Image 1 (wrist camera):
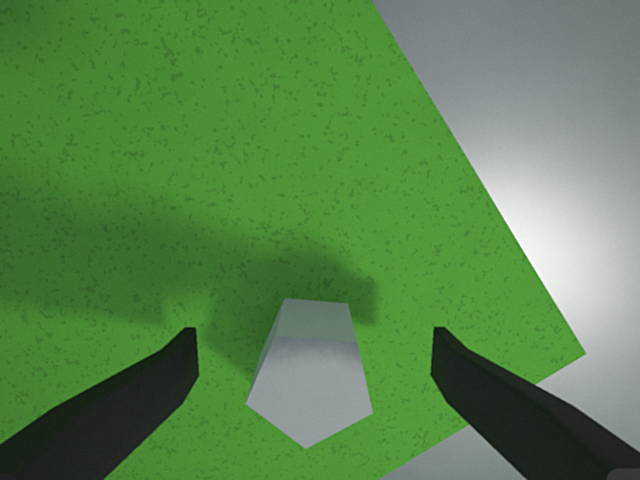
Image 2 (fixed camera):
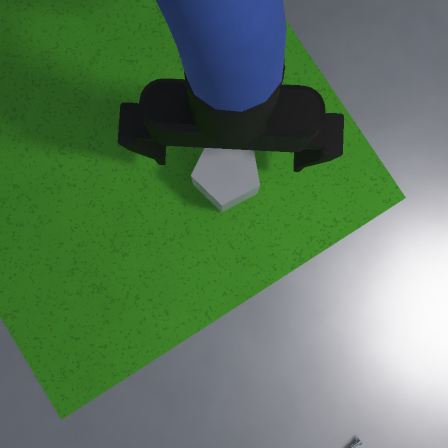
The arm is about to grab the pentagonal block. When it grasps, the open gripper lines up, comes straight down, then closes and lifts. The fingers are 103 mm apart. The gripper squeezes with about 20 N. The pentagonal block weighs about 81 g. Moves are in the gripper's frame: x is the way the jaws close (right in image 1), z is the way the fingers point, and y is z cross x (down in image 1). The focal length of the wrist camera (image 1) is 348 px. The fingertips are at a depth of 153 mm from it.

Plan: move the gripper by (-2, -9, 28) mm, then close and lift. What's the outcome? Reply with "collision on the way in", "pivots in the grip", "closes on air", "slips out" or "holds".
holds
